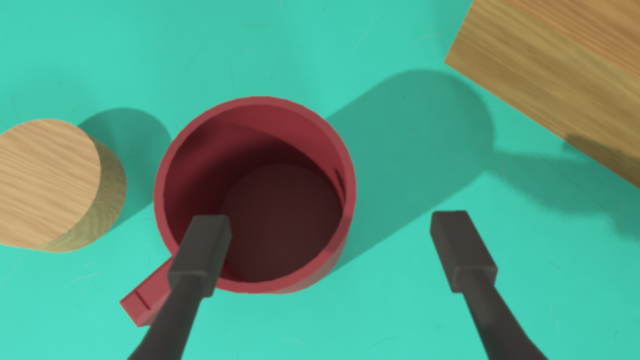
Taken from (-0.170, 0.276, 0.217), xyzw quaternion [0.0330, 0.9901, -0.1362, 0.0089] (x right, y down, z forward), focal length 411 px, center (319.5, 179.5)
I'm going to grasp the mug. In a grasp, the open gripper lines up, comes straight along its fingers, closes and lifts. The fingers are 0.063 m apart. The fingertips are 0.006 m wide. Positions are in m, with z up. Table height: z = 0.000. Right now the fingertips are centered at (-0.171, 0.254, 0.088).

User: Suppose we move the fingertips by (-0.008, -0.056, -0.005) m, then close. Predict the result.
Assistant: The fingers miss it, and close on air.

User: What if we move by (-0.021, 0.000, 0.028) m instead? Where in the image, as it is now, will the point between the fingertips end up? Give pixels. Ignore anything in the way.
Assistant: (411, 200)

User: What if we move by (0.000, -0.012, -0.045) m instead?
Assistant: (328, 214)

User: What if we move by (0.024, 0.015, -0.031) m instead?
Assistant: (269, 280)

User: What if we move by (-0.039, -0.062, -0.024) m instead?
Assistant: (413, 78)

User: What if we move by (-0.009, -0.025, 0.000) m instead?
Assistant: (353, 148)

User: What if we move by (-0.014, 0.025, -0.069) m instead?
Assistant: (363, 300)

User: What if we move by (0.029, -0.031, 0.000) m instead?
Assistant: (236, 138)

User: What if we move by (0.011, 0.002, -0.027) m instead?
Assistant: (301, 243)
